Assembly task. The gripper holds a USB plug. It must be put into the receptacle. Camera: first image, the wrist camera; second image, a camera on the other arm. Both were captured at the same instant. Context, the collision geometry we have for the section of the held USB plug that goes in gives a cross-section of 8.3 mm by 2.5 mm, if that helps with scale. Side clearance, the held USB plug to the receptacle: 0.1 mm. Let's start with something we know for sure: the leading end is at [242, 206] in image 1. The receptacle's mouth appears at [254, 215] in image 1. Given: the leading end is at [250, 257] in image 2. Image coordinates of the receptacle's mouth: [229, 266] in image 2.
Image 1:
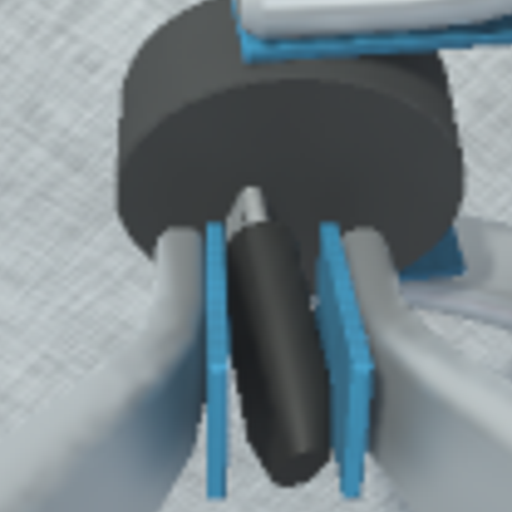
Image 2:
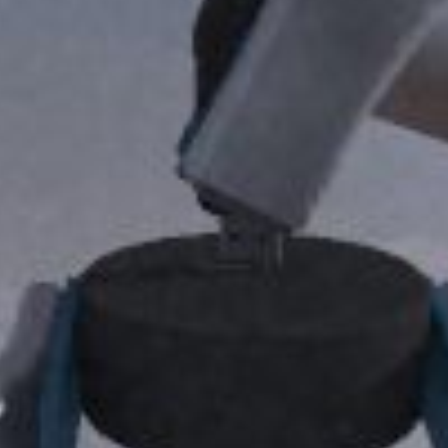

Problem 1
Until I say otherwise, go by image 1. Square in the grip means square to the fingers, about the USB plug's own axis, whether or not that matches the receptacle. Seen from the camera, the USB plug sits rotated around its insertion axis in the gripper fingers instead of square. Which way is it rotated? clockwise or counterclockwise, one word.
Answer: clockwise

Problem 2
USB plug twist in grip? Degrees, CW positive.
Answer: +18°

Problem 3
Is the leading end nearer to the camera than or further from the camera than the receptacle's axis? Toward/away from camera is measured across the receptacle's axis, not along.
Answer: Nearer

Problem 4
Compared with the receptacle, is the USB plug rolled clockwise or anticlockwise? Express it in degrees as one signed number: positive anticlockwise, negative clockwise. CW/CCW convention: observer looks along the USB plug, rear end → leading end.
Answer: -18

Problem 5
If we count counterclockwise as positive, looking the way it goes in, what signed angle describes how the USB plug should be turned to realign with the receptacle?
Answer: 18°

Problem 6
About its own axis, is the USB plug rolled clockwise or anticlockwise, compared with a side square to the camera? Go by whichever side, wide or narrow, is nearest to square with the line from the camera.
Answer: Clockwise

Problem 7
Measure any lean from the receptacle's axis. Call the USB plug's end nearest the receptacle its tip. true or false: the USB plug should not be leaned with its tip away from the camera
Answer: false

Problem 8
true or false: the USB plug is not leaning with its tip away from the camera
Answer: true
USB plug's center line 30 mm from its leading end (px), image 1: [290, 421]
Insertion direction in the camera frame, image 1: [0.00, -0.73, 0.69]
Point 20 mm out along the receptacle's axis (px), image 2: [231, 109]
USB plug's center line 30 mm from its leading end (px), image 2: [248, 28]
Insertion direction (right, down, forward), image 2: [0.00, 0.98, 0.21]
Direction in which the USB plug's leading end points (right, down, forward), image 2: [0.03, 0.93, 0.36]
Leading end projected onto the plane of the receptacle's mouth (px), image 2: [250, 262]
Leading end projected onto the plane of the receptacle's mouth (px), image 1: [242, 202]

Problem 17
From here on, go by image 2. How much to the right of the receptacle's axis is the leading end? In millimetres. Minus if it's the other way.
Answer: 3
